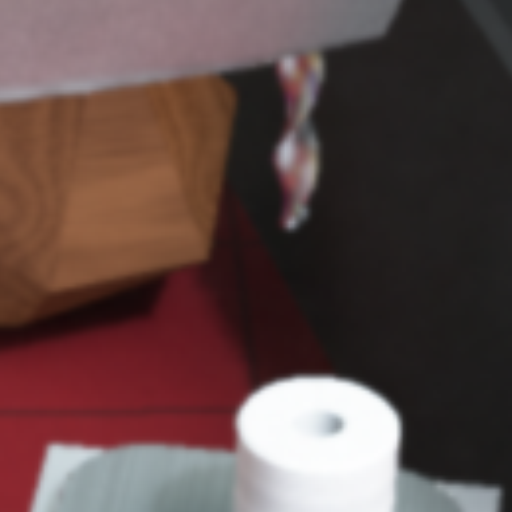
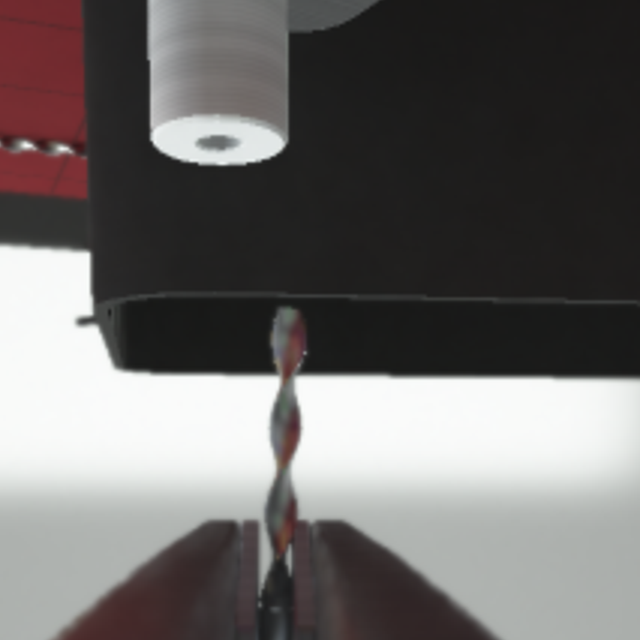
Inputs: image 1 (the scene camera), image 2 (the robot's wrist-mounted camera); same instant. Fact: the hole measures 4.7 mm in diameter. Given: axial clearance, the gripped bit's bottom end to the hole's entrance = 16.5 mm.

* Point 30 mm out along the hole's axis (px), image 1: (335, 123)
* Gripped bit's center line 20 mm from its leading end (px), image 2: (282, 501)
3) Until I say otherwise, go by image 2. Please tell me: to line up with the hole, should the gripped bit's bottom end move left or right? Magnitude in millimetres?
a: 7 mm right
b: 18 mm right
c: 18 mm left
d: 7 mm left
d
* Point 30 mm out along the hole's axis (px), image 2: (223, 440)
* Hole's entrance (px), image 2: (219, 144)
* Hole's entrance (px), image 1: (318, 421)
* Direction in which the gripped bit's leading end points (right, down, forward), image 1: [-0.01, 0.75, 0.66]
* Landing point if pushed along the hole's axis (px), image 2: (290, 144)
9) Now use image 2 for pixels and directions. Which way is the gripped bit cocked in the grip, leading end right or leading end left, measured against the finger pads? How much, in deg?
2.7° right
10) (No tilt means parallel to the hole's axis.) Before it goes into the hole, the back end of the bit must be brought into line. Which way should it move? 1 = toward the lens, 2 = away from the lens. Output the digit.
2
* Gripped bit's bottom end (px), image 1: (293, 218)
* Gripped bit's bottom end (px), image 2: (290, 310)
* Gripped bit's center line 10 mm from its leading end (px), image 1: (297, 121)
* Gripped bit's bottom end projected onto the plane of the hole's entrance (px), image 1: (285, 377)
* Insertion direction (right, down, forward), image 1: [-0.03, 0.79, 0.61]
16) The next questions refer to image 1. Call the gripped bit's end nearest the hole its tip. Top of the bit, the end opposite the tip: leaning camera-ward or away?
Camera-ward
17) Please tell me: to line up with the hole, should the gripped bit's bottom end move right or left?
Right
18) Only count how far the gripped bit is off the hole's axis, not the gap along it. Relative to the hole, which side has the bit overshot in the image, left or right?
Left
